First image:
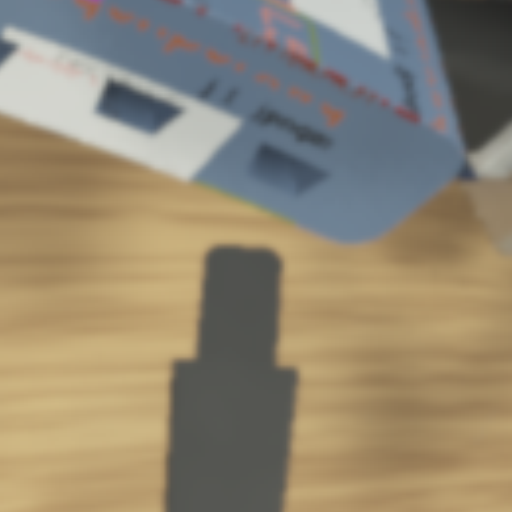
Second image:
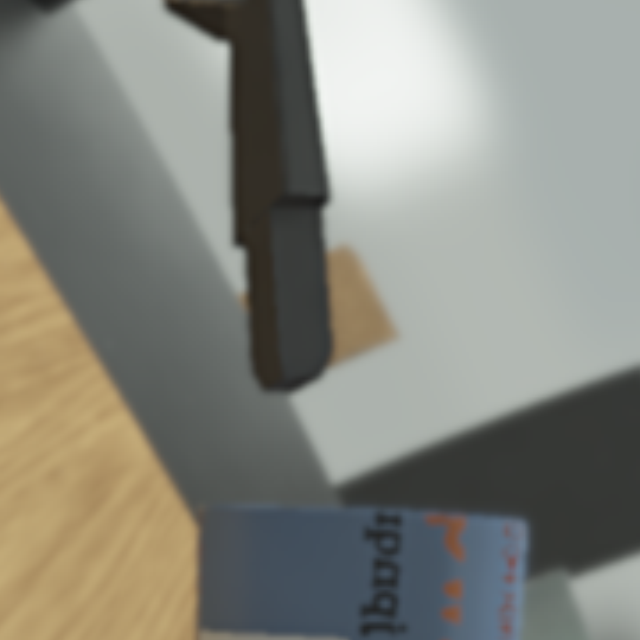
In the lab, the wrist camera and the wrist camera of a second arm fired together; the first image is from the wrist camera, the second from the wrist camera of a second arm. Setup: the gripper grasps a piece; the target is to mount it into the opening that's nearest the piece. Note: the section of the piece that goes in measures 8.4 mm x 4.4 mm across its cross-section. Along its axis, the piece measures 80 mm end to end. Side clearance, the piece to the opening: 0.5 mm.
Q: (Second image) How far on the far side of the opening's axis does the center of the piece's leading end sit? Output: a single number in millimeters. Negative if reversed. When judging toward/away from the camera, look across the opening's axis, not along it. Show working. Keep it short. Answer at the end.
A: The second image: tip at (290, 385), opening at (324, 516)
The first image: tip at (244, 254), opening at (284, 172)
Let g be the gap along the axis, d the offset away from the second image's camera, and s the offset to the right in the second image
s ≈ -3.1 mm
In the second image it looks 11.3 mm out along the axis: 1.0 g - 0.04 d = 11.3
In the first image it looks -5.2 mm across the axis (right is positive): -0.86 d + 0.51 s = -5.2
Solving: g = 11.5 mm, d = 4.2 mm
Answer: 4.2
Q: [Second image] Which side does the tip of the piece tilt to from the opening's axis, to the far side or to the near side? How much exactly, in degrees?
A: near side, 4 degrees
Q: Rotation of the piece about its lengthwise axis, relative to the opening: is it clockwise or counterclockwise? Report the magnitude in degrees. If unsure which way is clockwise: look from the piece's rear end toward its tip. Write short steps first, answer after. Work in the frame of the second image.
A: Across its tip, its midline runs from (272, 385) to (308, 386)
Matched to the opening, that would run from (271, 387) to (310, 383)
So it's rolled about 33° counterclockwise
Answer: counterclockwise, 33 degrees
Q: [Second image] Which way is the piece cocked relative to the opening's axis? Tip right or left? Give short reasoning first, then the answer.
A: Tip at (290, 385)
30 mm back along its center line: (269, 86)
If it were straight, that would be at (306, 74)
The difference has a component of 36.6 px left
At about 11.56 px/mm, that's 36.6 / 11.56 = 3.2 mm
Its rear end leans asin(3.2 / 30) = 6° that way, so its tip points right
Answer: right
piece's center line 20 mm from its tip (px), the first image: (231, 413)
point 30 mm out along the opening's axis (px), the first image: (305, 389)
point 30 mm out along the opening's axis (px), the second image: (339, 169)
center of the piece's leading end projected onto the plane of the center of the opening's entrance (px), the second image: (285, 516)
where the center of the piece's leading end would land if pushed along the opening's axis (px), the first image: (238, 179)
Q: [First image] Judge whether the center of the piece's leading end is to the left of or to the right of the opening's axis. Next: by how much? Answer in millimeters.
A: left, 5.2 mm
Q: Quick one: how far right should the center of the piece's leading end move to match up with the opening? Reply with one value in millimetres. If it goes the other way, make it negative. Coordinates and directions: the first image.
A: 5.2
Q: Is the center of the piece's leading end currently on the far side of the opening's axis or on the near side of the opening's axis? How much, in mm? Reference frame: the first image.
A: far side, 0.7 mm
